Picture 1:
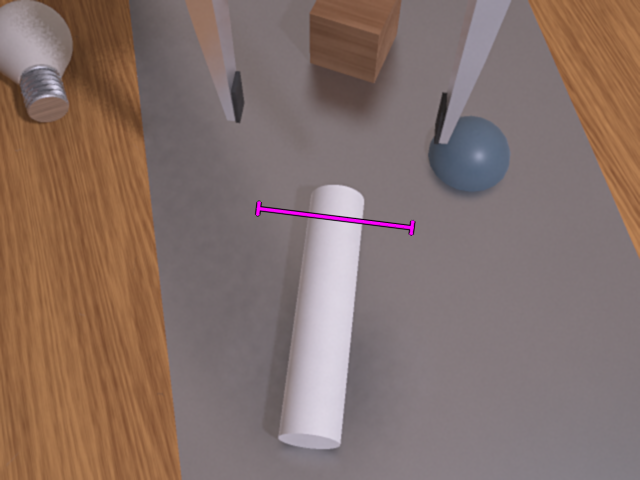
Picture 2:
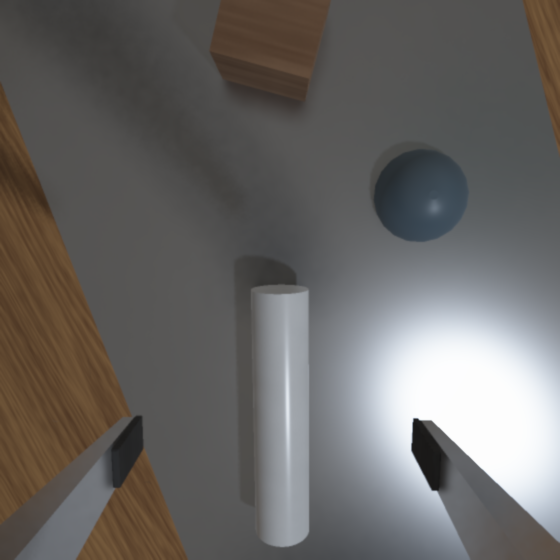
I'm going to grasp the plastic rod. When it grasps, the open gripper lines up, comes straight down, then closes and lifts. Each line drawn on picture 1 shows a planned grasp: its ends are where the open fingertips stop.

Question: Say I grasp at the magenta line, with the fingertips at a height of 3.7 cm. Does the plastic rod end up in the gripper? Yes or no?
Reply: No
